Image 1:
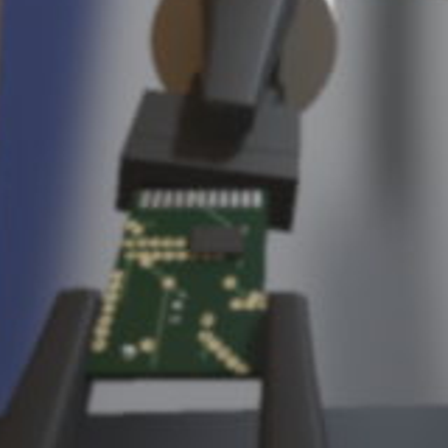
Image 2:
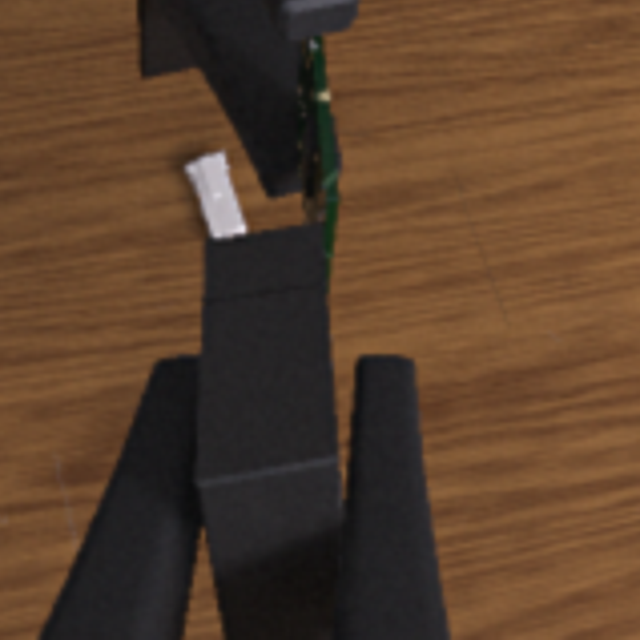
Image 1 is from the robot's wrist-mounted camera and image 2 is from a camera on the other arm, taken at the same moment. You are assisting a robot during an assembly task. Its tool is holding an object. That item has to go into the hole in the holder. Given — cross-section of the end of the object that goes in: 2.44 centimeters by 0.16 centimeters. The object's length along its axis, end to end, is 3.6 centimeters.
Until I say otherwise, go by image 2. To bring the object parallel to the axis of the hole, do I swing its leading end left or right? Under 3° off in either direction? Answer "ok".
ok
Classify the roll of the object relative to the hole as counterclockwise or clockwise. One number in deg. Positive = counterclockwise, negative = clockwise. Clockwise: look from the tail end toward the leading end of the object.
7
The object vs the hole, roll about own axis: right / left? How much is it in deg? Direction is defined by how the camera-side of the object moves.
Right, 7°
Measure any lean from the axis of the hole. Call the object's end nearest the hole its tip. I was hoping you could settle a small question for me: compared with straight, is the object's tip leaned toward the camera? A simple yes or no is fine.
No
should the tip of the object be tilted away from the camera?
no
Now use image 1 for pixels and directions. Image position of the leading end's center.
[201, 194]
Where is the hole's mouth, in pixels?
[206, 195]
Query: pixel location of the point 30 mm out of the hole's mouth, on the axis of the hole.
[181, 327]
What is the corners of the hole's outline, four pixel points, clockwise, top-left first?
[142, 181], [272, 197], [270, 209], [140, 193]
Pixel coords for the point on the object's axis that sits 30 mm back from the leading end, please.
[179, 339]
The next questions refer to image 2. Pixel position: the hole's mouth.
[275, 335]
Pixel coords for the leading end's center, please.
[325, 270]
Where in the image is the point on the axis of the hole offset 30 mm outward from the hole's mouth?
[270, 124]
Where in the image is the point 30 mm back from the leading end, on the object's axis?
[308, 75]
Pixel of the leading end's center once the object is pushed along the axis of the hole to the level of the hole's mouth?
[329, 329]
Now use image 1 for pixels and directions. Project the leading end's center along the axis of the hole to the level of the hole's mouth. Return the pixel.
[207, 168]
